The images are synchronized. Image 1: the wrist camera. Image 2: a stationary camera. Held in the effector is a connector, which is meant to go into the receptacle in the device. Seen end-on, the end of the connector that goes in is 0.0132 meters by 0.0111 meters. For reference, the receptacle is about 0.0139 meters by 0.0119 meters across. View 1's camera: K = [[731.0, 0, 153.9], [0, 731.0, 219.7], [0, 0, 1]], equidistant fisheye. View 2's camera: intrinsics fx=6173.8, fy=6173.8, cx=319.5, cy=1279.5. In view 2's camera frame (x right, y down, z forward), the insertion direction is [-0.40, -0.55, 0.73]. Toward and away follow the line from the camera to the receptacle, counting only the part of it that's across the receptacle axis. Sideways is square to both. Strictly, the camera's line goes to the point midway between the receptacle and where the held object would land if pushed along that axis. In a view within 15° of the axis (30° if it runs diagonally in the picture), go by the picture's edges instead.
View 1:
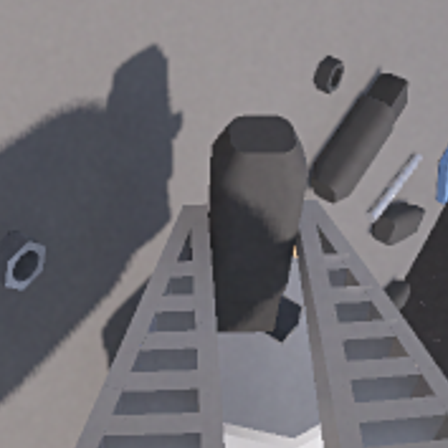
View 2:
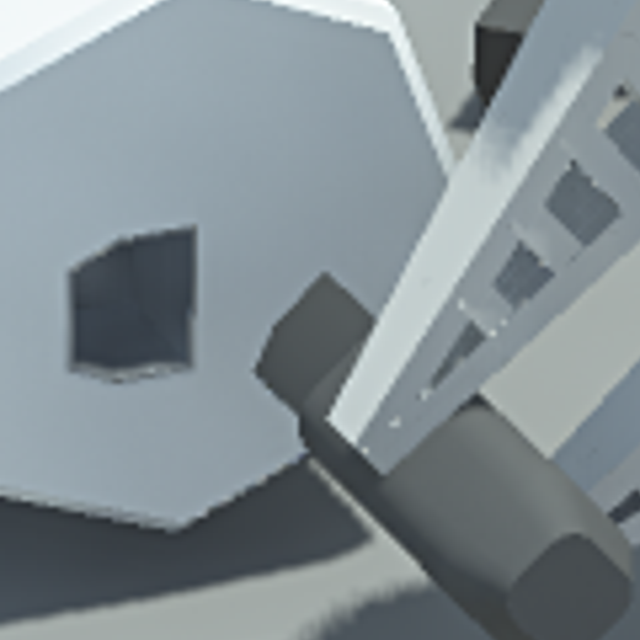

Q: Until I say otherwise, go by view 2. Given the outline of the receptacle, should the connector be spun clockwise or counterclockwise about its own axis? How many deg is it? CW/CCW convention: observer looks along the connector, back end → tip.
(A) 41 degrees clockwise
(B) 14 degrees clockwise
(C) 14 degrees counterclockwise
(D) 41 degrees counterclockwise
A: A

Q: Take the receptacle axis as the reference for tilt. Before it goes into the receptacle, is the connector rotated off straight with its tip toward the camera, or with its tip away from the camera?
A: It's rotated with its tip away from the camera.

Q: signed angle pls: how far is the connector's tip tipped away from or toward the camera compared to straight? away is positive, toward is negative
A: +3°

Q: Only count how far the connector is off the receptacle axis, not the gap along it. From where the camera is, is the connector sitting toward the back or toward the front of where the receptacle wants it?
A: back

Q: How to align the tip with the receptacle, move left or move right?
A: left

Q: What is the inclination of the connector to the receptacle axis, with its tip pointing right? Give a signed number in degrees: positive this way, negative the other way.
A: -2

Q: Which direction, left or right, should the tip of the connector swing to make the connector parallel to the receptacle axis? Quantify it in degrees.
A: right, 2 degrees

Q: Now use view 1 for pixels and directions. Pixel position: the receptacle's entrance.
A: [272, 312]

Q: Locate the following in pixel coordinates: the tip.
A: [241, 311]

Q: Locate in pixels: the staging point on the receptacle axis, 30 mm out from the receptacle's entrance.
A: [280, 228]

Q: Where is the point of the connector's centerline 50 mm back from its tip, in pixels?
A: [261, 142]

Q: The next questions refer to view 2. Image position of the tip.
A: [324, 356]

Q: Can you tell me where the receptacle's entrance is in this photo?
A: [131, 309]

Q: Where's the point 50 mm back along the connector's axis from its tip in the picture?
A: [560, 587]

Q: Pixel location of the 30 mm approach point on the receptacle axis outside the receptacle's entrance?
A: [259, 457]

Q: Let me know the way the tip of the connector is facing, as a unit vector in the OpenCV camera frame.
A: [-0.40, -0.51, 0.76]

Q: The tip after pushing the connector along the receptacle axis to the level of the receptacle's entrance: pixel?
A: [262, 287]

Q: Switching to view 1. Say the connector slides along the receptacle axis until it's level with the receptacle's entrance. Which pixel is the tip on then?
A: [239, 348]
